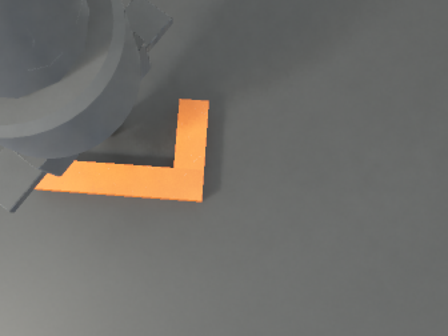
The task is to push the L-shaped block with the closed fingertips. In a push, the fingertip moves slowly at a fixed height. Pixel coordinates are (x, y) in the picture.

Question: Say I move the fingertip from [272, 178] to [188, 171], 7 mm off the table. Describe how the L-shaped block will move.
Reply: It slides along with almost no turn.
